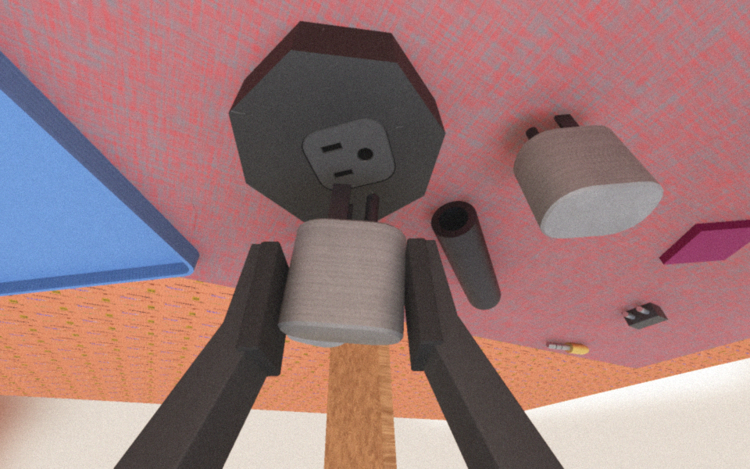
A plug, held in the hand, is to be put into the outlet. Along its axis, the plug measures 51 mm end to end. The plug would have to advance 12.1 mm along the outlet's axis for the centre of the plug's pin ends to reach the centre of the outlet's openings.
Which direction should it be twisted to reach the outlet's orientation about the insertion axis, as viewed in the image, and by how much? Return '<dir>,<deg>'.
counterclockwise,16

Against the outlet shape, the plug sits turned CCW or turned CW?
CW

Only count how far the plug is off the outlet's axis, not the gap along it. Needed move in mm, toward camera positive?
8 mm

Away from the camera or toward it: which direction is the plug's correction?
Toward the camera.

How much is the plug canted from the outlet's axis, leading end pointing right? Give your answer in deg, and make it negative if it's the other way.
+6

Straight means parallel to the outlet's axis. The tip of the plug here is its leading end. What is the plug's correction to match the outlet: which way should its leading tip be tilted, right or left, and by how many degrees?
Left, 6 degrees

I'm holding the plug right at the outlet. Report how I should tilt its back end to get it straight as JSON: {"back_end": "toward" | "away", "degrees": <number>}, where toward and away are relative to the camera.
{"back_end": "toward", "degrees": 12}

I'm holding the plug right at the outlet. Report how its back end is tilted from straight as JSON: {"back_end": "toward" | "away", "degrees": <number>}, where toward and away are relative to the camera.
{"back_end": "away", "degrees": 12}
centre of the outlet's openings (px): (350, 158)
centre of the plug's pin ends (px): (357, 195)
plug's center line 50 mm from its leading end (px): (341, 332)
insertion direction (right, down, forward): [-0.04, -0.78, 0.63]
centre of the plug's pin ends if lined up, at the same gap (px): (350, 179)
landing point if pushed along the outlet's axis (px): (357, 174)
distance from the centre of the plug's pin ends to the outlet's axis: 8 mm
